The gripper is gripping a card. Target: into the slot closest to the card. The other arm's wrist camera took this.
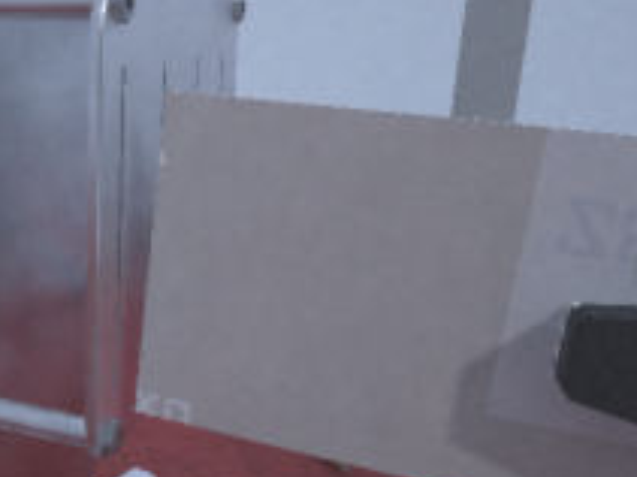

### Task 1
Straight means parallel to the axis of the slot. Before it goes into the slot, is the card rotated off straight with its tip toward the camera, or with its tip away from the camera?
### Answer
It's rotated with its tip toward the camera.

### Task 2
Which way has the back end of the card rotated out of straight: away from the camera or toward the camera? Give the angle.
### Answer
Away from the camera, 2°

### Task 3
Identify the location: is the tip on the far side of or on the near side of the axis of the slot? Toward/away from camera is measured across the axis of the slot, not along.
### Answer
Far side

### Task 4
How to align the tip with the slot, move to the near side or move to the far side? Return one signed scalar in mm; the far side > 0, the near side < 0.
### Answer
-2.5

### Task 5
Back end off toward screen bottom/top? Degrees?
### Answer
Toward screen bottom, 3°

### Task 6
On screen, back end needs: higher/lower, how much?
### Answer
Higher, 3°

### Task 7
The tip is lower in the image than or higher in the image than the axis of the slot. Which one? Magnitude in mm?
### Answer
Lower, 2.7 mm

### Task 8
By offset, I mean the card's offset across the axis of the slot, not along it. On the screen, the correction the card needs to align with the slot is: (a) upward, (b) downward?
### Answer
(a) upward
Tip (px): (149, 259)
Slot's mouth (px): (119, 238)
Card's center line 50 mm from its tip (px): (491, 318)
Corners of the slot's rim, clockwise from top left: (121, 73), (124, 73), (117, 384), (115, 387)
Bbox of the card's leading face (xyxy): [135, 99, 166, 403]
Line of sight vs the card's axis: 75°
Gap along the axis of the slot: 4.7 mm
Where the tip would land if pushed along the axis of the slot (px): (122, 255)
